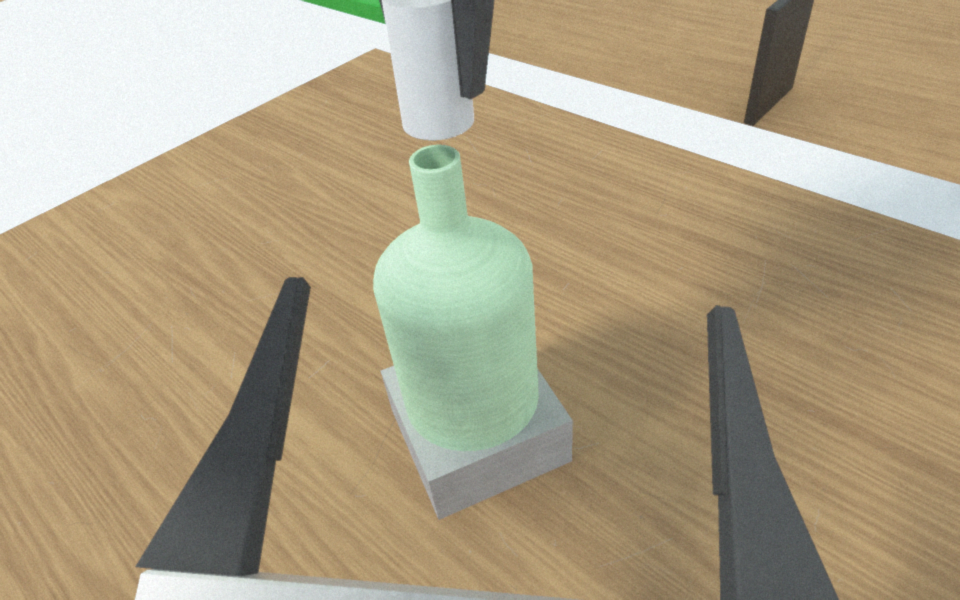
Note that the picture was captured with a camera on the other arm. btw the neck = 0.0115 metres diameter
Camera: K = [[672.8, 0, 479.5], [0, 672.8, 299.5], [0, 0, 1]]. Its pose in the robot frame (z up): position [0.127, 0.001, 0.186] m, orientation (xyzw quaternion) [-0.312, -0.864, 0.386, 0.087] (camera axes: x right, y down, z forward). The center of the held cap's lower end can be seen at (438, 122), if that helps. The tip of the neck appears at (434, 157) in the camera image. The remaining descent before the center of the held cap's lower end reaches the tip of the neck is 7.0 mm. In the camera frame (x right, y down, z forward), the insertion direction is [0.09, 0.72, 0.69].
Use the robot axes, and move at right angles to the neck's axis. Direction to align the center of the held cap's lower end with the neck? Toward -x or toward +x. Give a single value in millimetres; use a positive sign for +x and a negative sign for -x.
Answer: 3.0
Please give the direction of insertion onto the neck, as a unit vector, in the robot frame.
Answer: [0.00, 0.00, -1.00]
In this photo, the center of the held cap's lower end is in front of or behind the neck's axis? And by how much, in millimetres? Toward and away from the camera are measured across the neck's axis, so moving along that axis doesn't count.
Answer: behind, 2.4 mm
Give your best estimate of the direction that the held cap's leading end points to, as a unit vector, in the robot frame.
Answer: [0.02, 0.00, -1.00]
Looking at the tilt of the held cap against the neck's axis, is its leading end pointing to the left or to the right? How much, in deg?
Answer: left, 1°
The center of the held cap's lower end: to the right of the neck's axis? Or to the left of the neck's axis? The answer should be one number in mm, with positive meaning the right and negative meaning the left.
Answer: 2.1
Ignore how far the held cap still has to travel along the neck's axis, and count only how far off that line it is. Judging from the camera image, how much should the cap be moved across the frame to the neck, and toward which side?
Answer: 2.1 mm toward the left
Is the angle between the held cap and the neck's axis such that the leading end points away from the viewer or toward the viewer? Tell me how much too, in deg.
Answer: 0°
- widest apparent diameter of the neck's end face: 51 px
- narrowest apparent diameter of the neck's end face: 27 px
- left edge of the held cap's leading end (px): (403, 127)
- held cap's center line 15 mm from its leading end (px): (430, 56)
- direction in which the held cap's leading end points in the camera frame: [0.07, 0.73, 0.68]
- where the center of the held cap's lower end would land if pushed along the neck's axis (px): (442, 150)
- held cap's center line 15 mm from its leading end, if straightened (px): (428, 56)
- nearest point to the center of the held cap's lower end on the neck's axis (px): (429, 129)
